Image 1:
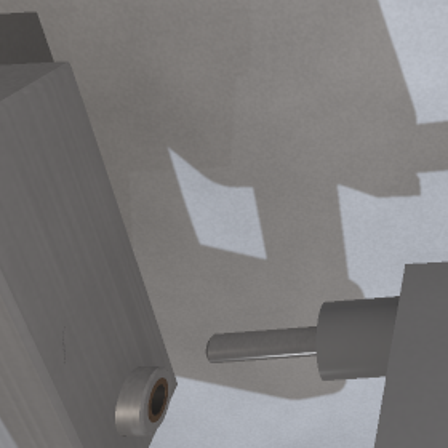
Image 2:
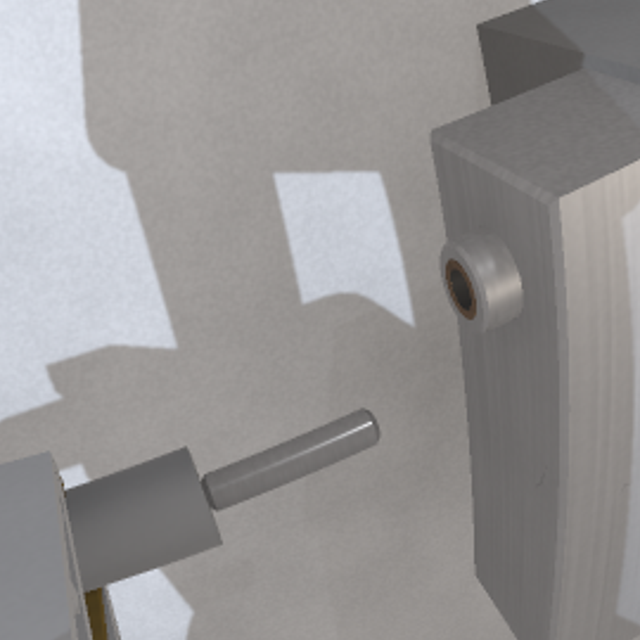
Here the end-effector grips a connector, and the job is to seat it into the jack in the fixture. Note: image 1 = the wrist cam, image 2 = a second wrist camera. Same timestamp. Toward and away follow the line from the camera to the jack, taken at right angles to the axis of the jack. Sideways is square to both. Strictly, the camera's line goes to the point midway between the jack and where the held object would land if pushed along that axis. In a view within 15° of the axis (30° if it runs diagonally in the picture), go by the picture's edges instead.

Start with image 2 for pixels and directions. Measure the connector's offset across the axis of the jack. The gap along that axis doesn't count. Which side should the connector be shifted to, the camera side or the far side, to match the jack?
The camera side, 6.6 mm.
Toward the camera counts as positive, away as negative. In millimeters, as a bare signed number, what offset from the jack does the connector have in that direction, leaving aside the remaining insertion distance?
-6.6
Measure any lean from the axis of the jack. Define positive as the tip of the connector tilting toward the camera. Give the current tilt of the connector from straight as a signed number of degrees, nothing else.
2.0
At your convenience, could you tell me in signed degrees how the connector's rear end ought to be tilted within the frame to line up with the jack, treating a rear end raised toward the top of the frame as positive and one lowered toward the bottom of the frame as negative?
+2.4°
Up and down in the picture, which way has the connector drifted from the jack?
Down
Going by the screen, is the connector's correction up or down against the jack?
The correction is up on the screen.
